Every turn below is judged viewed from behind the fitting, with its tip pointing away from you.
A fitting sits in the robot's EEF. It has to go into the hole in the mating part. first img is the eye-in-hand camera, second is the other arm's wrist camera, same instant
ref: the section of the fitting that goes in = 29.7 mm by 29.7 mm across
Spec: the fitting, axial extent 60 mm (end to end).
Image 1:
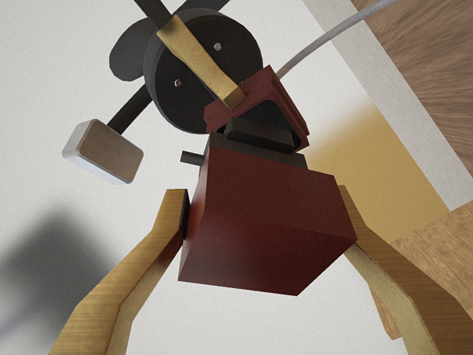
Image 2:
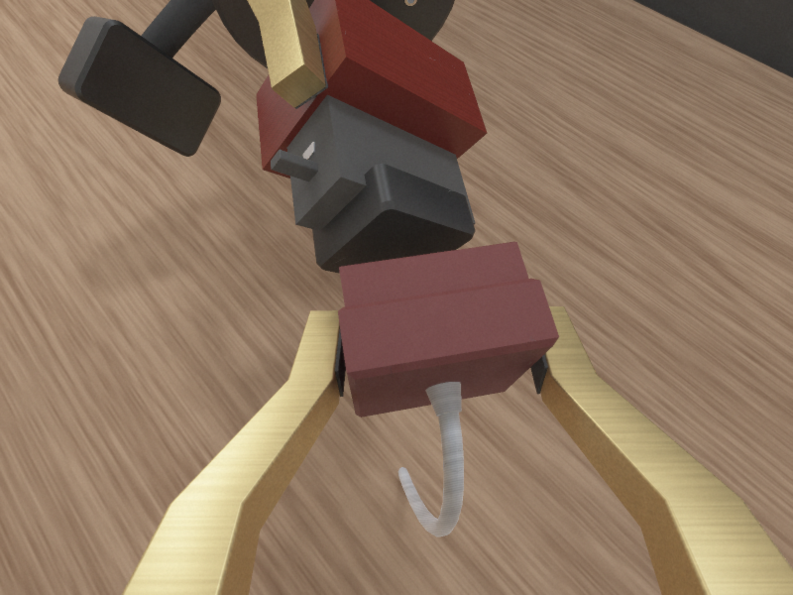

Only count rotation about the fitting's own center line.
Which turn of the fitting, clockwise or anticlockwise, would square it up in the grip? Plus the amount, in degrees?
anticlockwise, 19°
